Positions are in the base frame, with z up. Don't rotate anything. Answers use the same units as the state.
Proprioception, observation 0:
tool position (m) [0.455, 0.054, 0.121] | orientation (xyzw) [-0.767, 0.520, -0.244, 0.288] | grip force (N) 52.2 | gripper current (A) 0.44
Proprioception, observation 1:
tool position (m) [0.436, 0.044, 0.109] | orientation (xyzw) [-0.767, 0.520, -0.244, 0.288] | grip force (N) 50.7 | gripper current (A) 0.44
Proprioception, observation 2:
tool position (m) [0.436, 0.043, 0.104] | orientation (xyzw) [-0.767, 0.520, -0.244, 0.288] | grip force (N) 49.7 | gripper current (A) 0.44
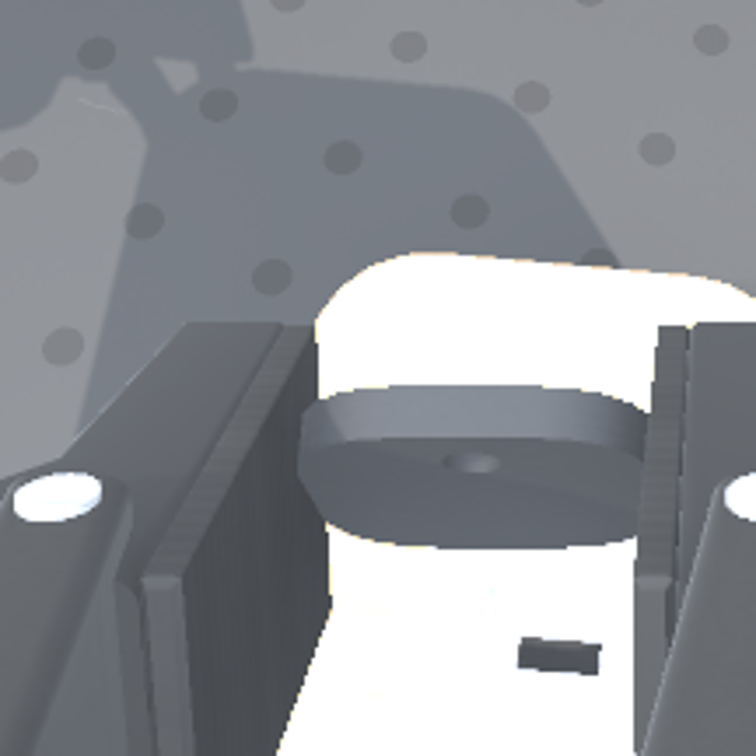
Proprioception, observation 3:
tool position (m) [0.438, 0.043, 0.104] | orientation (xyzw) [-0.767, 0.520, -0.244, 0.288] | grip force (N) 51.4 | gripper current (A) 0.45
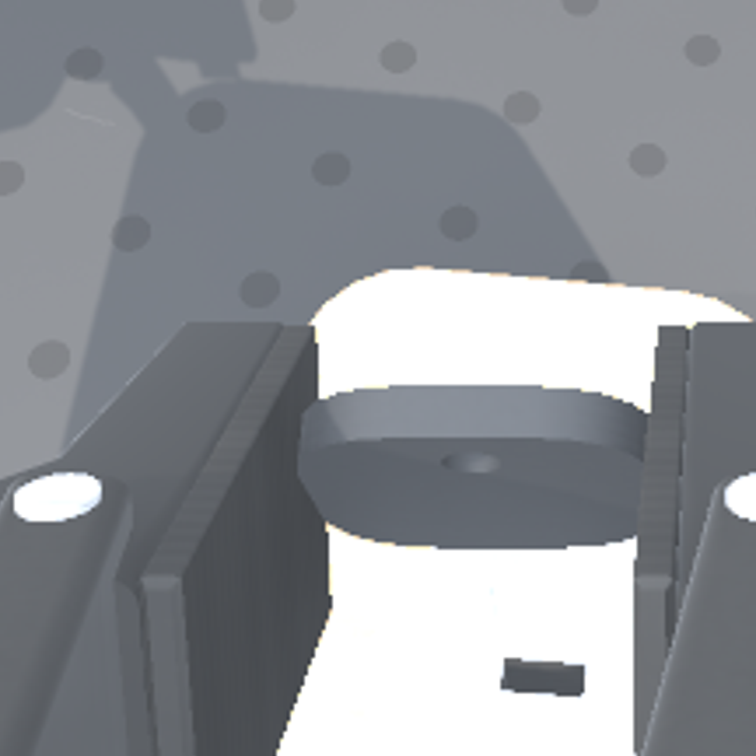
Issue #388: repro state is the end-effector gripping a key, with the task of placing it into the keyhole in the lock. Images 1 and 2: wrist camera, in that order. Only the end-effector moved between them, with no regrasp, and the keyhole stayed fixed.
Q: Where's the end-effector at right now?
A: [0.438, 0.043, 0.104]

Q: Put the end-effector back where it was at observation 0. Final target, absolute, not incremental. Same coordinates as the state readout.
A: [0.455, 0.054, 0.121]
